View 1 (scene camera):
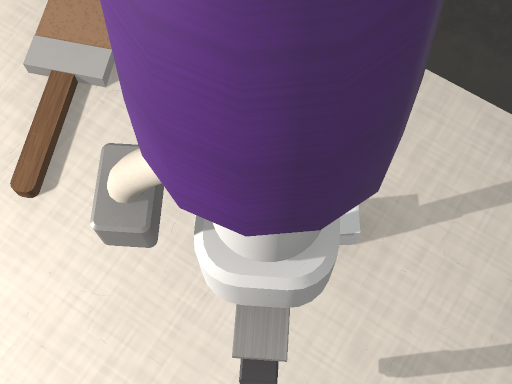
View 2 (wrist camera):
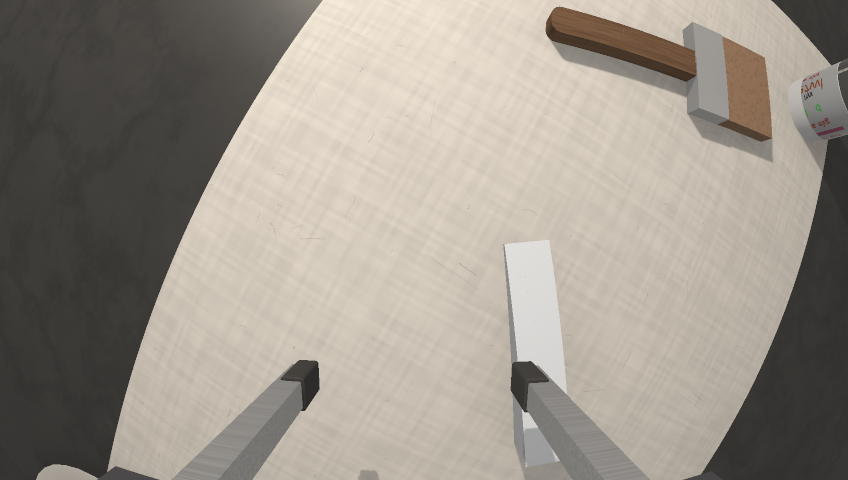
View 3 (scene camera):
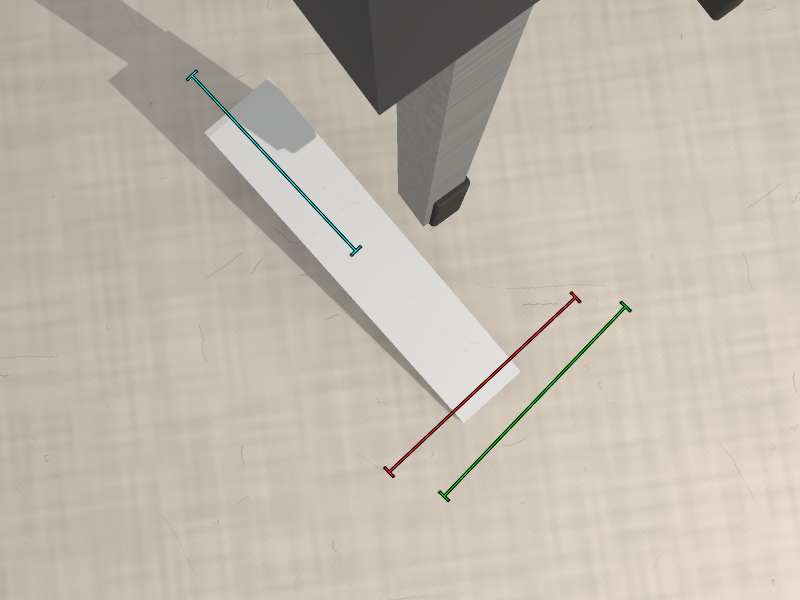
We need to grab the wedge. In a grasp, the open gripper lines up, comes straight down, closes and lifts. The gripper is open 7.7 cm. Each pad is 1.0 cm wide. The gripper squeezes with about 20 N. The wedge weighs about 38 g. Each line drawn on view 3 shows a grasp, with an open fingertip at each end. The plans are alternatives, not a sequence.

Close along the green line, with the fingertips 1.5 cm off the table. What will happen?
The fingers miss it, and close on air.

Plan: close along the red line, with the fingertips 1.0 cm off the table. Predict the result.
A finger catches its edge, and pushes it aside.

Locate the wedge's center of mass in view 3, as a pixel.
(339, 224)
